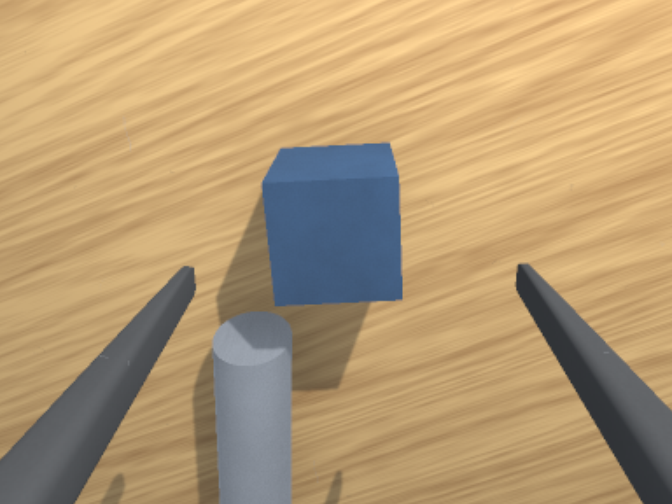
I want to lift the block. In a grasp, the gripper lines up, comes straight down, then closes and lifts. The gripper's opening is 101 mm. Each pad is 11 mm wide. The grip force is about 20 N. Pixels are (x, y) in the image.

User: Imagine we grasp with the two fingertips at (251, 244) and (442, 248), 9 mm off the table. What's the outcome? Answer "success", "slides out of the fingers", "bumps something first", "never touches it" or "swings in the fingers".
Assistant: success
